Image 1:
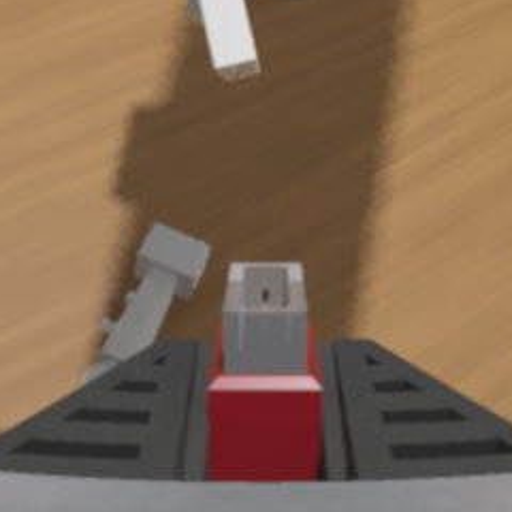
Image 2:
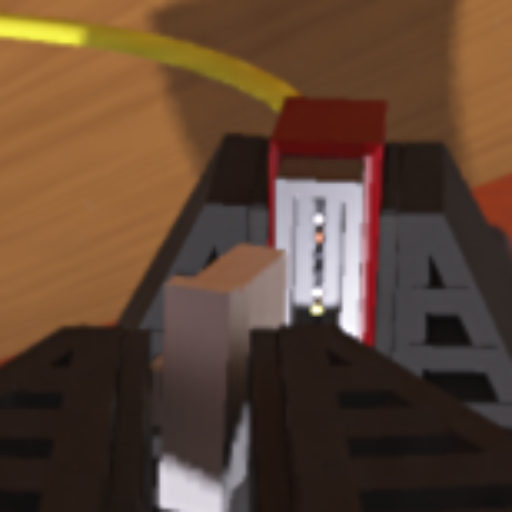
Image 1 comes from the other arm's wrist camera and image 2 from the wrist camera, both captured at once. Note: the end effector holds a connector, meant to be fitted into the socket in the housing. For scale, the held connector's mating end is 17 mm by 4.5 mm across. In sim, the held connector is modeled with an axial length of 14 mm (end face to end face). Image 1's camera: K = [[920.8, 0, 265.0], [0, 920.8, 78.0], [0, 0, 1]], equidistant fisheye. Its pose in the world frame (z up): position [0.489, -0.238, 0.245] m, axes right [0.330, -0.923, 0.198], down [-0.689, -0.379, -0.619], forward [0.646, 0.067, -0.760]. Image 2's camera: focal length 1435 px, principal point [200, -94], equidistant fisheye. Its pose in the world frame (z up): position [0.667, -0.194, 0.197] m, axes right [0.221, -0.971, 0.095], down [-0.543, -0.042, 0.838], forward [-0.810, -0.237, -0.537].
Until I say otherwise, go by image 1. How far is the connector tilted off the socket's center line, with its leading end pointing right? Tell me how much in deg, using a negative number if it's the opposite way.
13
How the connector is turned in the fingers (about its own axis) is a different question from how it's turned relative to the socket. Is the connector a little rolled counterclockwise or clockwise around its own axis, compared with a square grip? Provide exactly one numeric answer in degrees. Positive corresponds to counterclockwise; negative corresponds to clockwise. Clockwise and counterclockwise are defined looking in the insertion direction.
-2
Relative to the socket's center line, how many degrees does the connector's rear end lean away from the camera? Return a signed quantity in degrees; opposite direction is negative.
6
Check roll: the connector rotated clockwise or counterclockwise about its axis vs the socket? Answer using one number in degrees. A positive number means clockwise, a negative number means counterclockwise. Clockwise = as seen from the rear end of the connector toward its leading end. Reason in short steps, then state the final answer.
Across its leading end, its midline runs from [219, 76] to [258, 68]
Matched to the socket, that would run from [219, 76] to [258, 68]
So it's rolled about 0°
Answer: 0
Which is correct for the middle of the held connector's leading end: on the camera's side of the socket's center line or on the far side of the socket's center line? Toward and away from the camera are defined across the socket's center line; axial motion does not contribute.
Far side
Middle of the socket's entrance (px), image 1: [265, 284]
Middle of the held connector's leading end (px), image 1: [239, 72]
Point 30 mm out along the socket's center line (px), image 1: [265, 10]
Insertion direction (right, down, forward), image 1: [0.00, 1.00, 0.03]
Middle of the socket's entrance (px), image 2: [316, 280]
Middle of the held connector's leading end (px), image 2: [259, 342]
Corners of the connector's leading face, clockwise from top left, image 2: [237, 242], [289, 249], [280, 438], [230, 429]
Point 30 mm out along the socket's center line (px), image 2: [285, 431]
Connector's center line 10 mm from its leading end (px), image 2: [215, 384]
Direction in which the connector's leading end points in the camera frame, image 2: [0.37, -0.05, 0.93]
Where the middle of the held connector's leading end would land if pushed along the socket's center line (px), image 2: [287, 237]
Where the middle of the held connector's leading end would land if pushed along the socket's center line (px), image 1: [239, 274]
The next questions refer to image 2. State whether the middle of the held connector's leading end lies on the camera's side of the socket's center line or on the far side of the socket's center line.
Camera's side
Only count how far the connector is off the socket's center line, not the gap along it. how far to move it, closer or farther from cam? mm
farther, 3.9 mm
